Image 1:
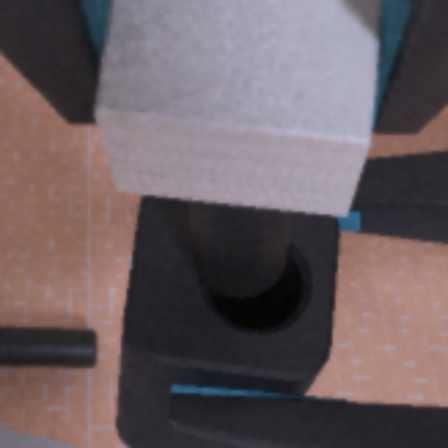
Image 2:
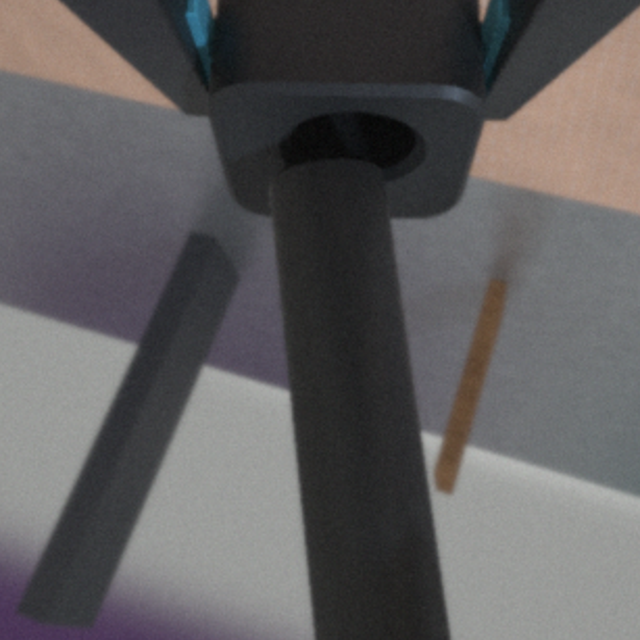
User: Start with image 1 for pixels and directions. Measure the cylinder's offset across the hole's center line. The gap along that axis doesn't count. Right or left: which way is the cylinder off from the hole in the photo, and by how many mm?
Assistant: Left, 4.6 mm

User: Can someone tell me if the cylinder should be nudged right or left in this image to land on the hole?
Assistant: It should be nudged right.

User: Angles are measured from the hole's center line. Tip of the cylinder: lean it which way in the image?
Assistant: Left

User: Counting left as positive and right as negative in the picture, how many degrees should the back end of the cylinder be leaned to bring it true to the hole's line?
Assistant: -4°

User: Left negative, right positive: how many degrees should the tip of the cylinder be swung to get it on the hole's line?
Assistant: -4°

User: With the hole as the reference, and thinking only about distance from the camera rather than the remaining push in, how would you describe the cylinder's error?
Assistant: Further from the camera than the target

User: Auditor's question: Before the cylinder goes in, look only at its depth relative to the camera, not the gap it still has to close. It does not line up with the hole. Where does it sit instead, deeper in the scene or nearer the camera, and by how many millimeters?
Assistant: Deeper in the scene, 3.4 mm

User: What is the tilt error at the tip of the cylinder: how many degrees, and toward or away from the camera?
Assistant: 9° away from the camera

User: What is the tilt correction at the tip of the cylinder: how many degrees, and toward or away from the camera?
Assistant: 9° toward the camera

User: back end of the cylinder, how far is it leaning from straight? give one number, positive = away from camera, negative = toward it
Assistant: -9°
